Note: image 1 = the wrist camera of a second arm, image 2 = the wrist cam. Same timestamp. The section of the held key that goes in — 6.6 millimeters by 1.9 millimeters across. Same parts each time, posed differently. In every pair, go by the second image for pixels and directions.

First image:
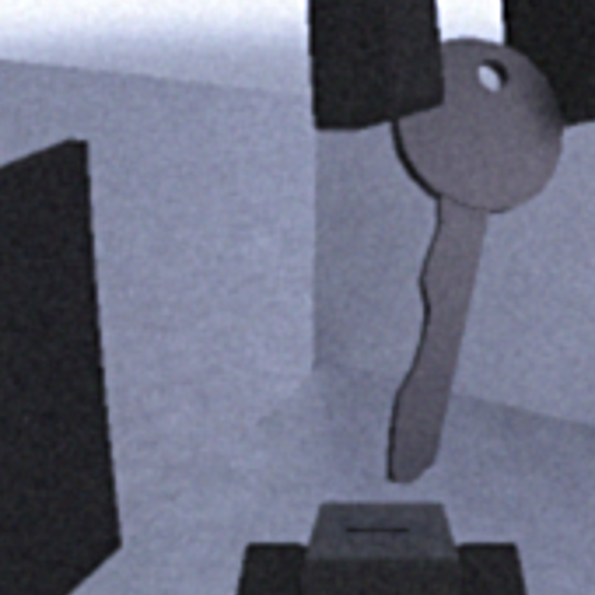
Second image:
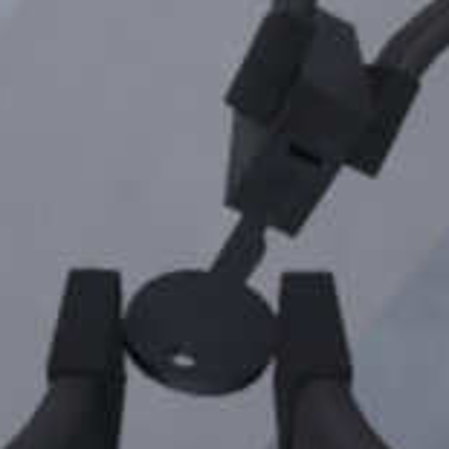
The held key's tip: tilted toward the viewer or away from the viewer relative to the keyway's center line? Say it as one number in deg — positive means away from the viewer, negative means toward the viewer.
-4
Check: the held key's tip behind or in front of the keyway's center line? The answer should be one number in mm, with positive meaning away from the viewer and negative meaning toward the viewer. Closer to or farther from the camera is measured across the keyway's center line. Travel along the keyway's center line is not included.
0.0
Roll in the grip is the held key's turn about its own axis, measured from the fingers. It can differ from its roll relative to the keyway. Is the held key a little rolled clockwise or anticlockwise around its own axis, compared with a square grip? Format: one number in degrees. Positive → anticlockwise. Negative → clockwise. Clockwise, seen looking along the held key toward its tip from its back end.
-7
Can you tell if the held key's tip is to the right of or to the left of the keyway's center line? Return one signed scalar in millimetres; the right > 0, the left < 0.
-2.6
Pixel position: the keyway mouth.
[305, 155]
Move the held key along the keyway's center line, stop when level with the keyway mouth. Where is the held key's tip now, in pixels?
[291, 156]

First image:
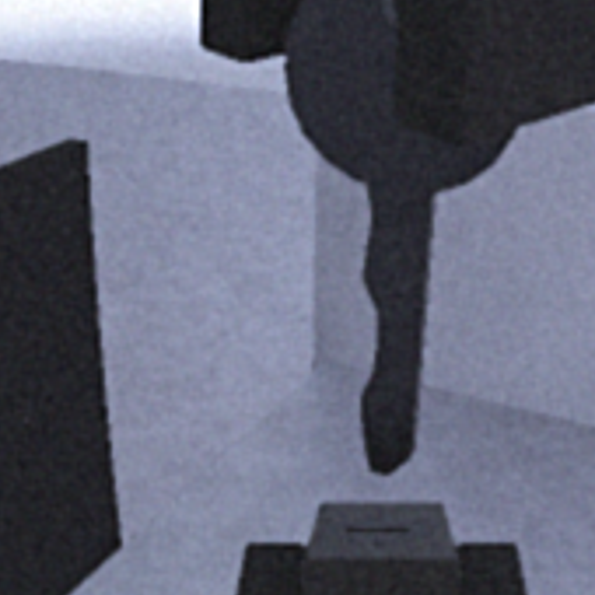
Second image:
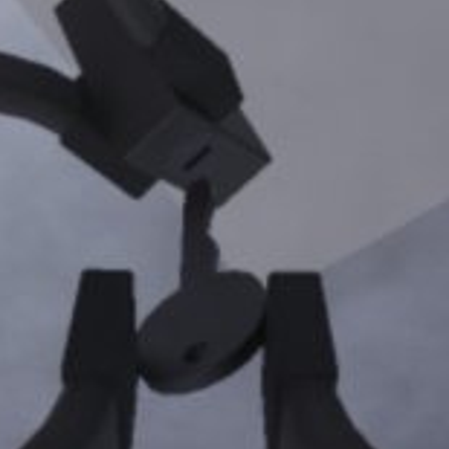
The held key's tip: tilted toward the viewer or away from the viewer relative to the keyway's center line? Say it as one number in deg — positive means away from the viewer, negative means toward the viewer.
+27
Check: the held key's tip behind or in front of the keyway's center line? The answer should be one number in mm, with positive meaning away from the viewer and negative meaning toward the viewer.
-2.2
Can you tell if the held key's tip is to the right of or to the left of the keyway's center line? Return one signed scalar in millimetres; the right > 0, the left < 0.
-1.3
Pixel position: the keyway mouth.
[197, 158]
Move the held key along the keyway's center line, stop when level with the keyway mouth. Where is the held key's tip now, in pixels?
[187, 154]

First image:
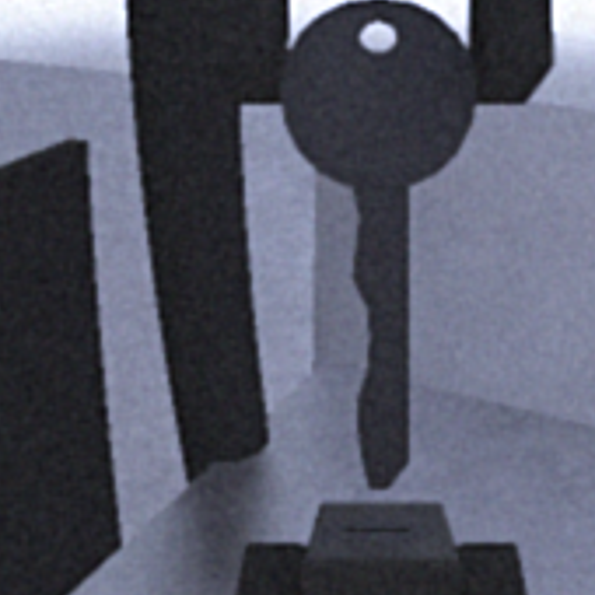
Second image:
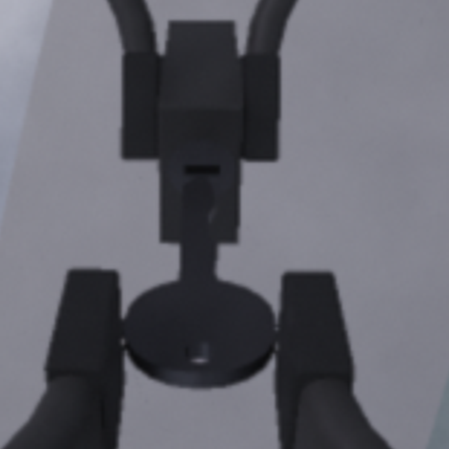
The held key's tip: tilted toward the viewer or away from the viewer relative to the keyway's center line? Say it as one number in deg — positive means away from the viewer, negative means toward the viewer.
0
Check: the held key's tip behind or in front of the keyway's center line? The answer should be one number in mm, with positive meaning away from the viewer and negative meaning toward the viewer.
0.0
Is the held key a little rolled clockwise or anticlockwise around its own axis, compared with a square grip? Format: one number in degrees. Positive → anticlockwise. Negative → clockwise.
0
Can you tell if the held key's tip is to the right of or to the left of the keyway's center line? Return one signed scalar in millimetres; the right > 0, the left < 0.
0.0
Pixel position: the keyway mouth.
[201, 169]
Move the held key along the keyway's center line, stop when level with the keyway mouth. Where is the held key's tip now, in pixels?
[201, 169]

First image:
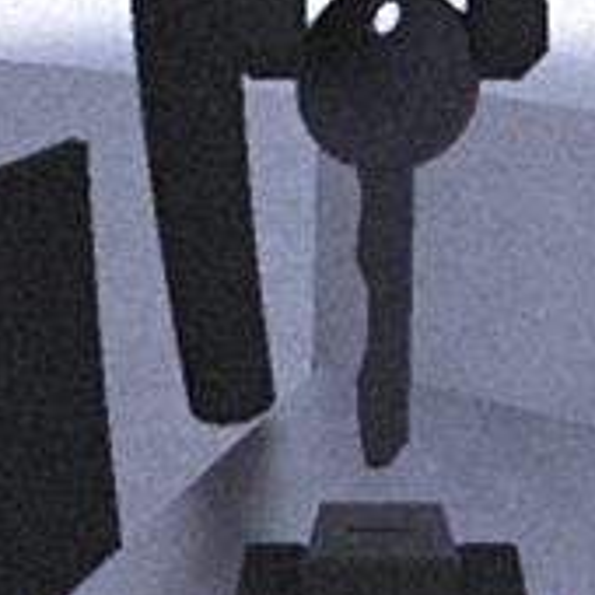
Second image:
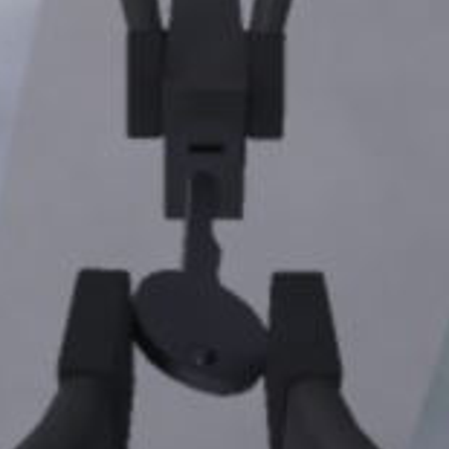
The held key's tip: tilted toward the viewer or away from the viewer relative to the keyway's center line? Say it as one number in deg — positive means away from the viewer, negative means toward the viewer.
+3
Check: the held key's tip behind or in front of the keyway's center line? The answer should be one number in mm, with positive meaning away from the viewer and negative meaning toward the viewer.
+1.9
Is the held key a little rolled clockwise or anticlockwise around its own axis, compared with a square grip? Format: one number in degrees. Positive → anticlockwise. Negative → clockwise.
-26
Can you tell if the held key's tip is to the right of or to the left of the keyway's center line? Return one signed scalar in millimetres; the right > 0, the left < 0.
+0.1
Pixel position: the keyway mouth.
[206, 148]
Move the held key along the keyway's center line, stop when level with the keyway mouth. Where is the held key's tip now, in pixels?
[206, 156]
